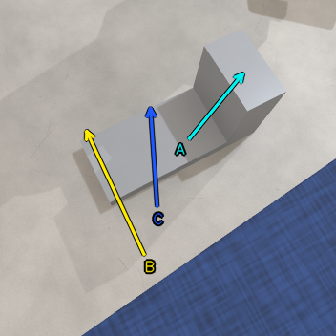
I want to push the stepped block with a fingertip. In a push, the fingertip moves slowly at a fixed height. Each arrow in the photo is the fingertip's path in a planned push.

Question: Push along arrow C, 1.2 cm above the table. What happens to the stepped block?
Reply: It slides, and turns clockwise by about 55° (seen from above).
